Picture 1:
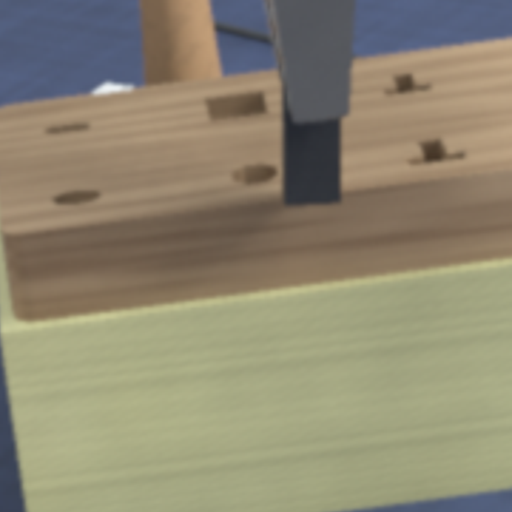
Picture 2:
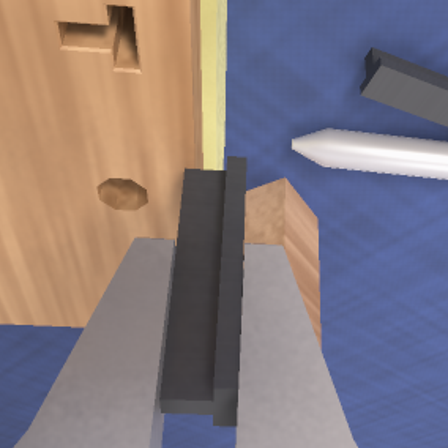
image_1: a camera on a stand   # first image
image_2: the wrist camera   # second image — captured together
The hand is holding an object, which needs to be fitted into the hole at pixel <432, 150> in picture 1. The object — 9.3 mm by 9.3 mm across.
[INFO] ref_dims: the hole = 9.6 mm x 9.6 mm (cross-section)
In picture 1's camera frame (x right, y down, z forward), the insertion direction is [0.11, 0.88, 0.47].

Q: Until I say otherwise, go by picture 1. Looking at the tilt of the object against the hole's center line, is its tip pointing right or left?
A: left
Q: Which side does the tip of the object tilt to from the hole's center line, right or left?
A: left
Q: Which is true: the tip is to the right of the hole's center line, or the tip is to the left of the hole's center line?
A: left
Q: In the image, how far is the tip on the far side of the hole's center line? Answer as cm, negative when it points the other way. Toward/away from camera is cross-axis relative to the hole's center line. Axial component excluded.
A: -1.74
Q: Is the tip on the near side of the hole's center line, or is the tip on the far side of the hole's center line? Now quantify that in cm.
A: near side, 1.74 cm
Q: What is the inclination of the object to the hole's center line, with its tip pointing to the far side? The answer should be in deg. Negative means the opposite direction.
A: 0
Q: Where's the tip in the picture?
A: x=308, y=193
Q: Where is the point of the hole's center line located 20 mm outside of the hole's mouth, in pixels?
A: x=424, y=39
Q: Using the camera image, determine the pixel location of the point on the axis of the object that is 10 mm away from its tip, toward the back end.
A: x=308, y=137
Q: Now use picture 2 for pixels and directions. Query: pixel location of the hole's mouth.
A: x=97, y=38
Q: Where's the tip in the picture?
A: x=215, y=178
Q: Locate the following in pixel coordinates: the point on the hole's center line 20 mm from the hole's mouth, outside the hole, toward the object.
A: x=73, y=154
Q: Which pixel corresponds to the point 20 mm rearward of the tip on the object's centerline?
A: x=208, y=279
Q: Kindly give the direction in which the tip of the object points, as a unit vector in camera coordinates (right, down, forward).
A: [-0.02, -0.80, 0.60]
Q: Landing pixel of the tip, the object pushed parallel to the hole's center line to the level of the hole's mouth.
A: x=216, y=168
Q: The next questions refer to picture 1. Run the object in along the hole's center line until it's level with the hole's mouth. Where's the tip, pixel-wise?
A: x=309, y=204
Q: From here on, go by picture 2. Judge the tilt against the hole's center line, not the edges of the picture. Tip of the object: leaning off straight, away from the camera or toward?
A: Away
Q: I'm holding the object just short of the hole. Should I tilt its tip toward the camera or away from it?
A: Toward the camera.
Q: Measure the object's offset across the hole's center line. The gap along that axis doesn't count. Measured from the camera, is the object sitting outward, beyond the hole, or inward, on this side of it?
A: Outward
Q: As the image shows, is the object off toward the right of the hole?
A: Yes
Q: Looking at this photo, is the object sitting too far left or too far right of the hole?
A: It's sitting too far right.
